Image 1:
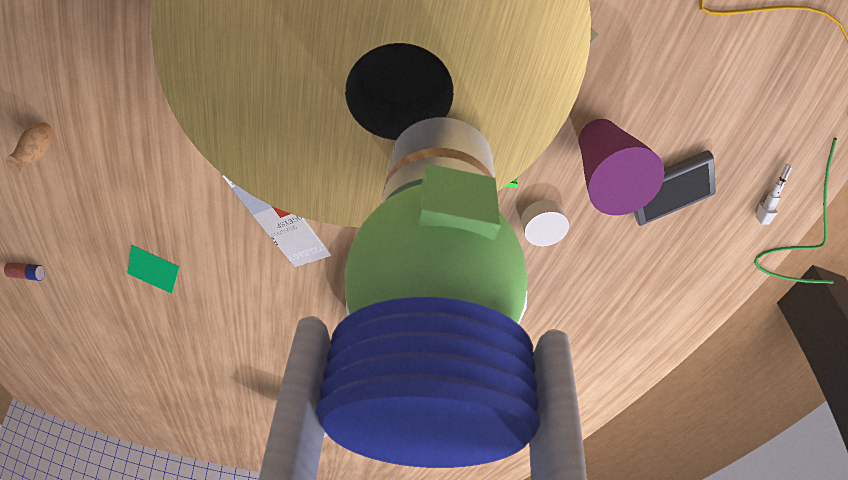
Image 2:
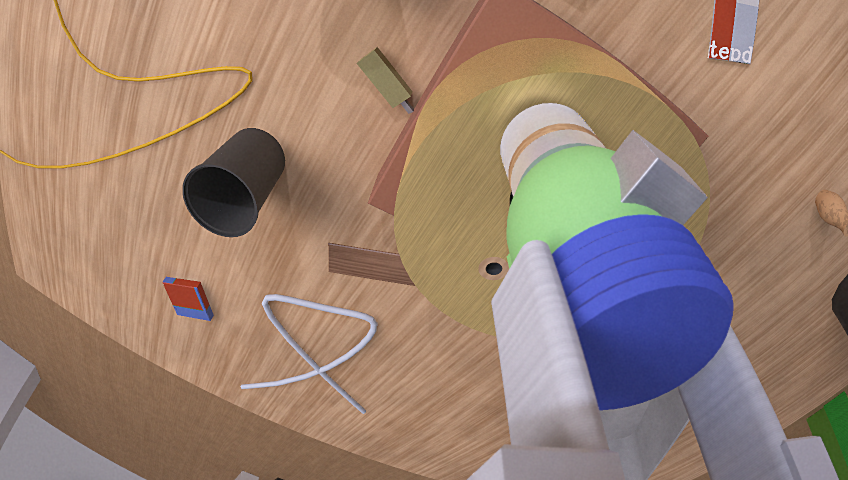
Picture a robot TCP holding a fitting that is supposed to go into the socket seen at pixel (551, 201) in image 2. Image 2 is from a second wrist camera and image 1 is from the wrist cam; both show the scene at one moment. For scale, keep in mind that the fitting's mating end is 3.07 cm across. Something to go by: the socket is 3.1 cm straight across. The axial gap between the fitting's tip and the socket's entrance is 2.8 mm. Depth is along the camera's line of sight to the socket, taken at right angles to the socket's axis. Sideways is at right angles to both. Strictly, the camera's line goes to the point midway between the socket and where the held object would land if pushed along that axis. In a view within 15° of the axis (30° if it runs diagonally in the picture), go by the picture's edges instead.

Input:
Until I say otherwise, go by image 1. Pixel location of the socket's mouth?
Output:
(399,94)

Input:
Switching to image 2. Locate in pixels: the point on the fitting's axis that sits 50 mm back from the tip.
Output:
(592,238)

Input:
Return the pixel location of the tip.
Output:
(545,145)

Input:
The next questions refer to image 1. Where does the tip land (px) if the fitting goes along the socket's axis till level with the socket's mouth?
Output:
(441,154)

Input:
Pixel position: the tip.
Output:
(442,159)

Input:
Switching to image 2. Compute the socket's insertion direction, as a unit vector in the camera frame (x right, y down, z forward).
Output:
[0.09, -0.61, 0.79]

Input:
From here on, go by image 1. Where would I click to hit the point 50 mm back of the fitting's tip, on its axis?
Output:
(435,286)

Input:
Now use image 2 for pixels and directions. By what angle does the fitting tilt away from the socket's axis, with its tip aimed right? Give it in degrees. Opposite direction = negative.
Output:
-4.5

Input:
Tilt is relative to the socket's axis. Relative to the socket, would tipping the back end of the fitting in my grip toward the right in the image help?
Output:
No

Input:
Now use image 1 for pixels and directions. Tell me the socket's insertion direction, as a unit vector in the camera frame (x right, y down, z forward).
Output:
[-0.03, -0.69, 0.73]

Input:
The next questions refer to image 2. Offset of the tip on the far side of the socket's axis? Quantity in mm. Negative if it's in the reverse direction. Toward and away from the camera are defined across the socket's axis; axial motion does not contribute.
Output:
-23.9

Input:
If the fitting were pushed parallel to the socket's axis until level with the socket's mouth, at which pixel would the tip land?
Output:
(544,141)

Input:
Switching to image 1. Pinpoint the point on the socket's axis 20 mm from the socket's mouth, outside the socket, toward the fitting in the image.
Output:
(397,127)

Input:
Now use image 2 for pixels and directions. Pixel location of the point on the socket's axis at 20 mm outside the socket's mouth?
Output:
(560,234)

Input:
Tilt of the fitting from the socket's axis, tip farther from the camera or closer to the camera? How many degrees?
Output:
closer, 2.3°

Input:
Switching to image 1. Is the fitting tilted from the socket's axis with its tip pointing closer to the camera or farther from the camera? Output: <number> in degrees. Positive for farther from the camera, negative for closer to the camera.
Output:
-1.0

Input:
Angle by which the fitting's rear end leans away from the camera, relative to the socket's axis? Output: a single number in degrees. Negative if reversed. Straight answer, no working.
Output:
+1.0
